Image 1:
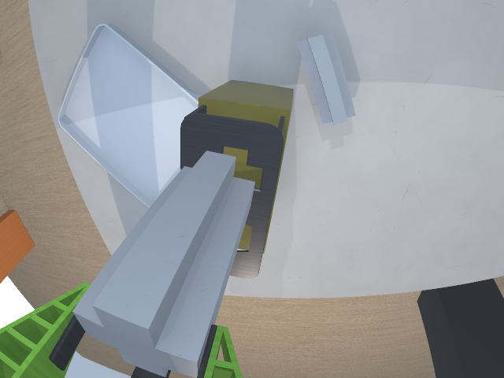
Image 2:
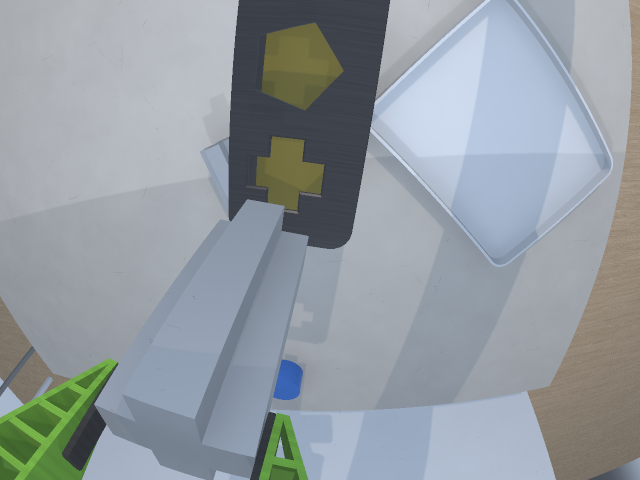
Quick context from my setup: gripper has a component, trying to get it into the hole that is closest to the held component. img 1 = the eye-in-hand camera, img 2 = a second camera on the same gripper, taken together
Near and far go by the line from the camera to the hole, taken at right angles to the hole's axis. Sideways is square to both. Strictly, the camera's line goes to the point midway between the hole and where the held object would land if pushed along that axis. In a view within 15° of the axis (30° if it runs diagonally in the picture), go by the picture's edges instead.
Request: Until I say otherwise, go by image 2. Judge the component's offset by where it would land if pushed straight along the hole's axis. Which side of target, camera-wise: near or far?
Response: Far.
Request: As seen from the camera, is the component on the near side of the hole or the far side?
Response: far
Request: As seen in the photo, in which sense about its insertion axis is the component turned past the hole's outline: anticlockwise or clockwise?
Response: clockwise
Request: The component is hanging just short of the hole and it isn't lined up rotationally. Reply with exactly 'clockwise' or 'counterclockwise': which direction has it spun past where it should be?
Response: clockwise
